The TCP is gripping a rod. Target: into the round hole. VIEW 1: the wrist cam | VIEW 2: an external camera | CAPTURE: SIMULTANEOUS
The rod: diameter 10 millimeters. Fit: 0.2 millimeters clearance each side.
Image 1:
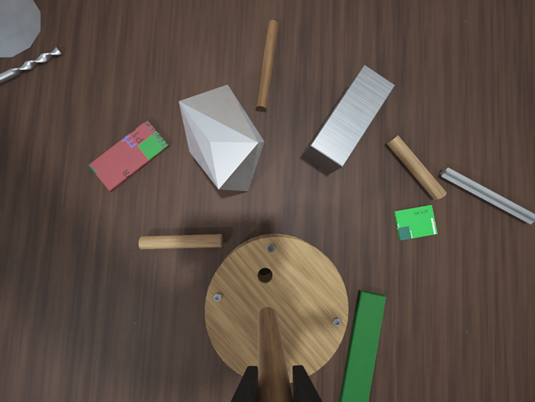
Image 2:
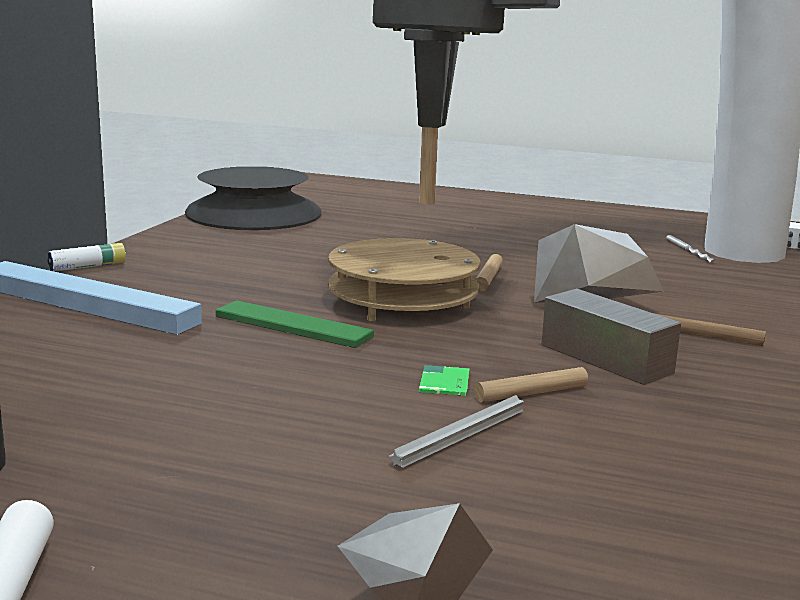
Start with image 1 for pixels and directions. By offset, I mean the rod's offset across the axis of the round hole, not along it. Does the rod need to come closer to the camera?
Yes.
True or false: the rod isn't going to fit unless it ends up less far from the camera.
True
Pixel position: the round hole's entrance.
(265, 275)
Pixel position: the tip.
(267, 317)
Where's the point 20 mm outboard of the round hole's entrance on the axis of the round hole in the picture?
(266, 285)
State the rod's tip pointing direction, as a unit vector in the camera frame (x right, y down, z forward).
[-0.04, 0.05, 1.00]
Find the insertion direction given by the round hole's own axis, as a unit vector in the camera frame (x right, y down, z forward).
[-0.04, 0.05, 1.00]
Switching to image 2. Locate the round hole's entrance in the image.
(441, 257)
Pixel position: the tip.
(426, 202)
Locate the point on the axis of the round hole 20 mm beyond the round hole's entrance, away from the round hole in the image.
(443, 227)
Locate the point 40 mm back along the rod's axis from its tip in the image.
(429, 139)
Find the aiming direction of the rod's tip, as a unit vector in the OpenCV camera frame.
[-0.03, 0.95, 0.32]
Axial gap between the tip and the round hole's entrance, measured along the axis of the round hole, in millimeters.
34.8 mm
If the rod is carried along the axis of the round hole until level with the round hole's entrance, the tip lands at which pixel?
(424, 255)
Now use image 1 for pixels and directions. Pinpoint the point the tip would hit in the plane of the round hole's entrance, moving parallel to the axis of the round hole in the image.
(265, 292)
